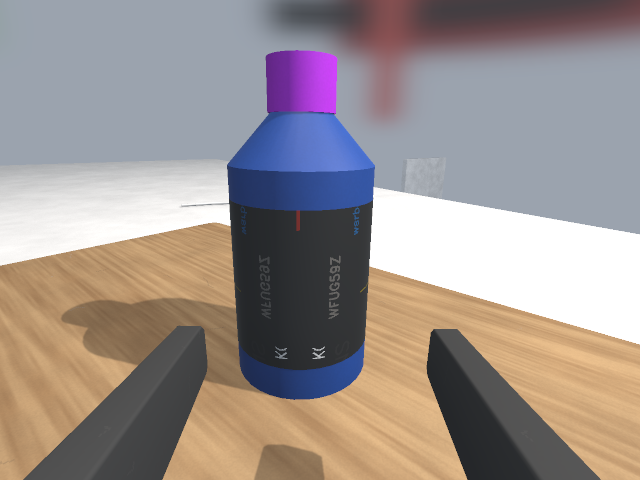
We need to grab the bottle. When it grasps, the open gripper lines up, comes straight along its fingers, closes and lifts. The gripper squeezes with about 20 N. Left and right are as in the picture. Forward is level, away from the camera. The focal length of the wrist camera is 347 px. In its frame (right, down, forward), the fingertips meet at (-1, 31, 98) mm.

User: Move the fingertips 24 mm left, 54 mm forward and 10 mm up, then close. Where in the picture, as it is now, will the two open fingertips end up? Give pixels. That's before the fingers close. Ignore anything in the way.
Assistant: (187, 252) and (335, 254)

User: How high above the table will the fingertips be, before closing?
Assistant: 59 mm

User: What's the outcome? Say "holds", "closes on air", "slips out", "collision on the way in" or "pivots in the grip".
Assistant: collision on the way in

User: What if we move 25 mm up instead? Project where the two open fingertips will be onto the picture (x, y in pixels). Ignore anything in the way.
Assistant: (198, 265) and (438, 268)

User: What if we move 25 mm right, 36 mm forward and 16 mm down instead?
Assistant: (302, 330) and (460, 332)

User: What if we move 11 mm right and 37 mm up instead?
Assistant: (236, 220) and (486, 223)
